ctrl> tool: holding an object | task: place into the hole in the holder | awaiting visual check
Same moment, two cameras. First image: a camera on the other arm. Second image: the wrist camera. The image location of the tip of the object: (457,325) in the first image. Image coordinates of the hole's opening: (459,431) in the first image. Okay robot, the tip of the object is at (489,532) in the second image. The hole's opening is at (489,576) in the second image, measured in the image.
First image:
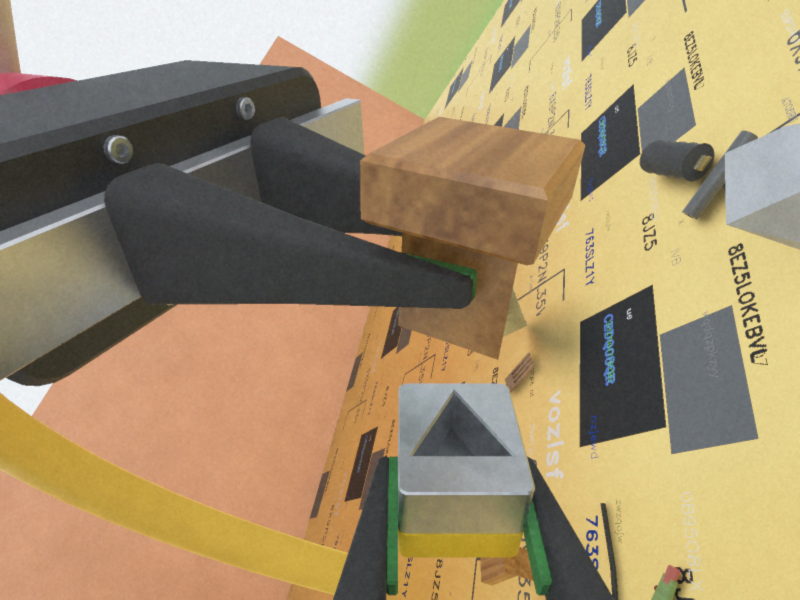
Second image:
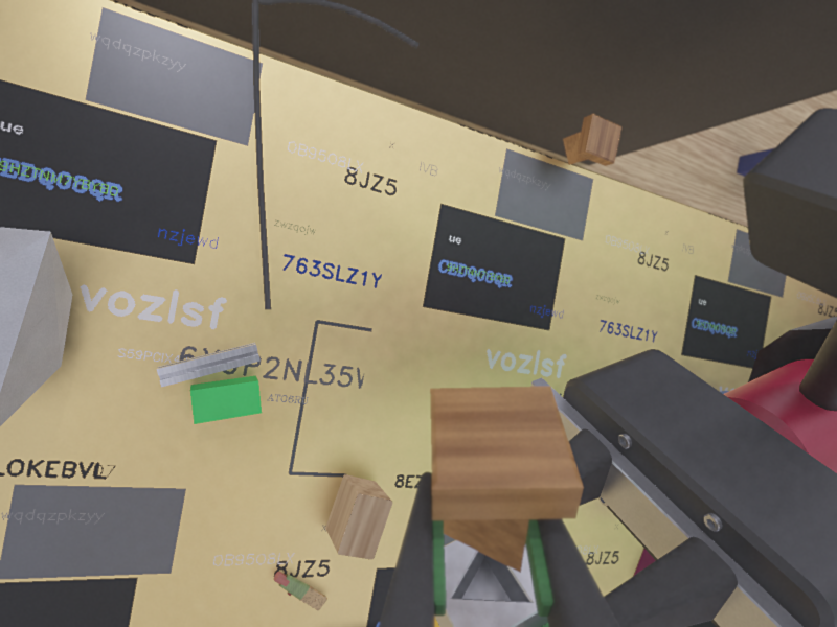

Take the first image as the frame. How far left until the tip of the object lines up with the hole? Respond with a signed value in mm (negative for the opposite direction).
-2.4
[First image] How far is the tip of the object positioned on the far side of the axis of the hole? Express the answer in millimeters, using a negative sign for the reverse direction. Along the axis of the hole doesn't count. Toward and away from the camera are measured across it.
2.9
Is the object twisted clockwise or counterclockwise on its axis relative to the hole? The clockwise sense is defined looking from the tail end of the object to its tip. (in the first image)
Clockwise
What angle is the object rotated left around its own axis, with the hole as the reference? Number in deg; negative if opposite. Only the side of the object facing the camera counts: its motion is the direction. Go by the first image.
27
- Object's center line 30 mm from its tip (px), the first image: (478,172)
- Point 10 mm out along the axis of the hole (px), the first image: (463,398)
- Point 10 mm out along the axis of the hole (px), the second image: (492,556)
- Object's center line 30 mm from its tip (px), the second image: (497,443)
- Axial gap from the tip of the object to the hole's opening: 26.3 mm
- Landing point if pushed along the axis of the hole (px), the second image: (482,588)
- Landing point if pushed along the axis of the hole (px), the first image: (449,419)
